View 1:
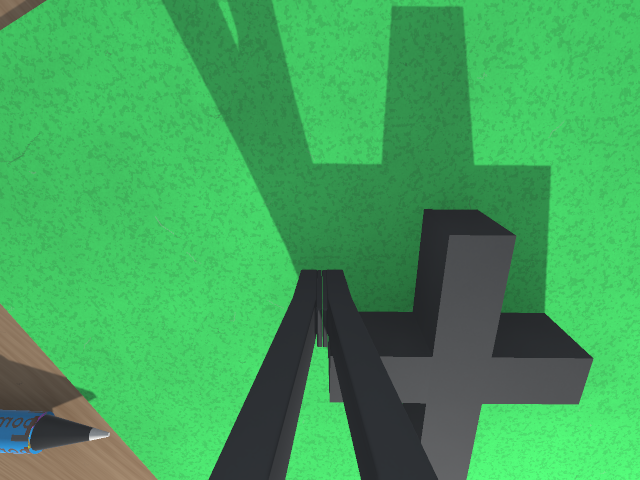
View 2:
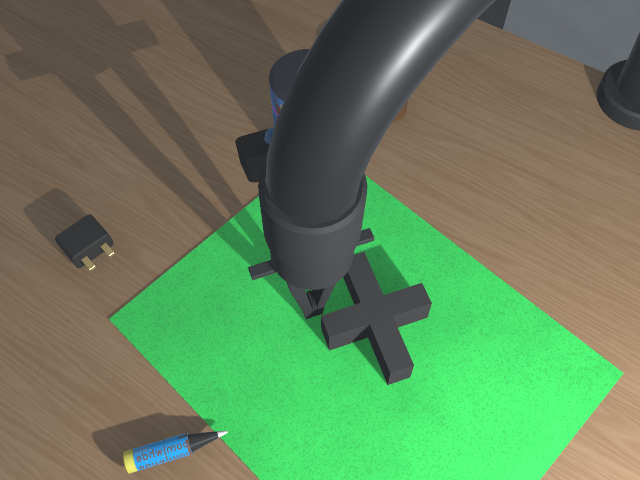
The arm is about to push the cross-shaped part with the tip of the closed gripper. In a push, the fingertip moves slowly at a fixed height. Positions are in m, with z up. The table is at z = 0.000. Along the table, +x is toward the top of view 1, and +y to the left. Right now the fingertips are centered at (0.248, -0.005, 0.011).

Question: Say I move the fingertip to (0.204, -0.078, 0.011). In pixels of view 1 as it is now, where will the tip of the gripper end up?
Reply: (483, 374)

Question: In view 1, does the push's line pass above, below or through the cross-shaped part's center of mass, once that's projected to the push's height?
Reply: Through it

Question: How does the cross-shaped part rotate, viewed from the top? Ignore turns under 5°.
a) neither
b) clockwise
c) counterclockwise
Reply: a
